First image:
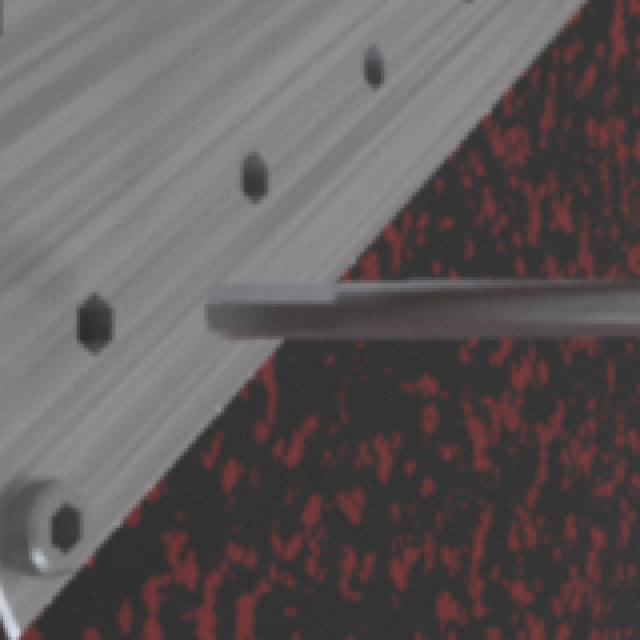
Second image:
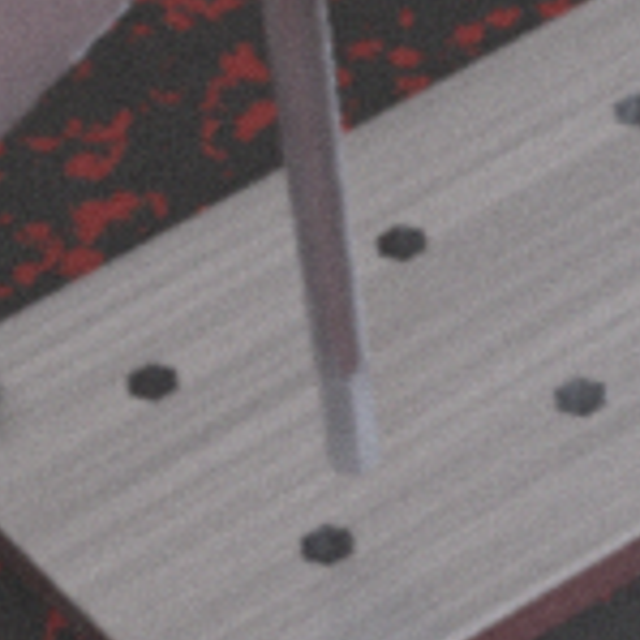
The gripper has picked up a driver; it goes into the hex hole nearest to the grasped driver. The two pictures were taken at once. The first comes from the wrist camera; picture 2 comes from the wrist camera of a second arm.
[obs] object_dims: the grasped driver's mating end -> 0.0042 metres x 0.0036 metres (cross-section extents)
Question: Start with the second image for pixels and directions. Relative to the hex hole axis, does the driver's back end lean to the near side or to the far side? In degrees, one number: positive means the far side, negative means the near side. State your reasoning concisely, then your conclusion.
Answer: If it were straight, the driver would be seen about 47° from end-on
It's seen about 47° from end-on
Its back end leans 47 - 47 = 0°
Answer: 0

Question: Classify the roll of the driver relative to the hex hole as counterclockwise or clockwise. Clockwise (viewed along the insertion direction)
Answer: Counterclockwise

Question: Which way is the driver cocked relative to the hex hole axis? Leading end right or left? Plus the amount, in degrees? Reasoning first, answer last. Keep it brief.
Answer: Leading end at (353, 460)
30 mm back along its center line: (309, 129)
If it were straight, that would be at (308, 127)
The difference has a component of 1.6 px right
At about 14.63 px/mm, that's 1.6 / 14.63 = 0.1 mm
Its back end leans asin(0.1 / 30) = 0° that way
Answer: 0°

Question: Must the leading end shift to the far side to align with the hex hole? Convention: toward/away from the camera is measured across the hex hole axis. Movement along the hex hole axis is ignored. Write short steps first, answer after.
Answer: The second image: leading end at (353, 460), hex hole at (327, 545)
The first image: leading end at (215, 312), hex hole at (95, 324)
Let g be the gap along the axis, d the offset away from the second image's camera, and s the offset to the right in the second image
s ≈ 2.9 mm
In the second image it looks 5.9 mm out along the axis: 0.72 g + 0.69 d = 5.9
In the first image it looks -0.8 mm across the axis (down is positive): -1.0 d + 0.01 s = -0.8
Solving: g = 7.4 mm, d = 0.8 mm
Answer: No
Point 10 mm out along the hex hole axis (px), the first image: (227, 322)
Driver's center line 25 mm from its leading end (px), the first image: (545, 308)
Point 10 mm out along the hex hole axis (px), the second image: (312, 446)
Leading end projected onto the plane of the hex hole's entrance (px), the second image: (364, 533)
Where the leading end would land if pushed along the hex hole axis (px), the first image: (119, 313)

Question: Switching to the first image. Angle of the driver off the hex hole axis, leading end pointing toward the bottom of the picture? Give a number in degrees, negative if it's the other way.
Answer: 0
